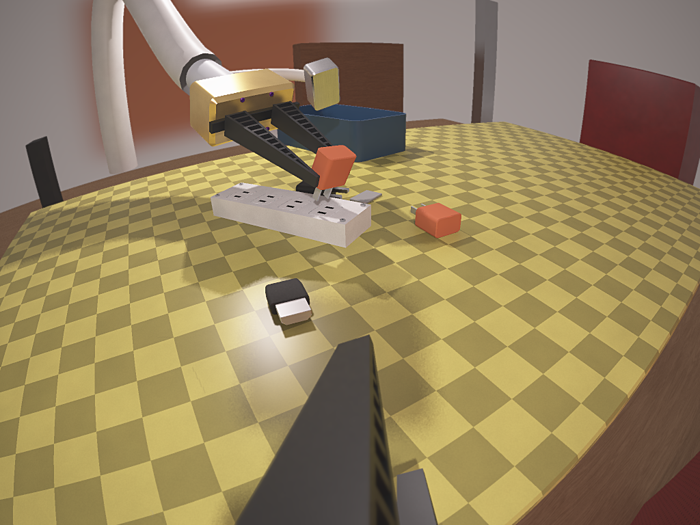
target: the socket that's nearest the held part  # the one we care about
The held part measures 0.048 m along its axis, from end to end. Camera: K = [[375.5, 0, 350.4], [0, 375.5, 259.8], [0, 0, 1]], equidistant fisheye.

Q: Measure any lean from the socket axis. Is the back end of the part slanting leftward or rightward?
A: It slants rightward.
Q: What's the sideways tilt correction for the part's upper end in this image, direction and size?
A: Left, 20°
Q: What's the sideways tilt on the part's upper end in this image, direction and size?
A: Right, 20°
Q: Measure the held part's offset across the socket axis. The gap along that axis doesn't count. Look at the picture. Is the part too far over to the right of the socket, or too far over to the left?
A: left
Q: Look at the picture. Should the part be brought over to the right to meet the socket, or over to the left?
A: right
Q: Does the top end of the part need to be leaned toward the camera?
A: No
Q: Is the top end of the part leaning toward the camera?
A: Yes
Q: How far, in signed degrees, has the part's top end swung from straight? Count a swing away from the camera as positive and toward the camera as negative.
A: -14°
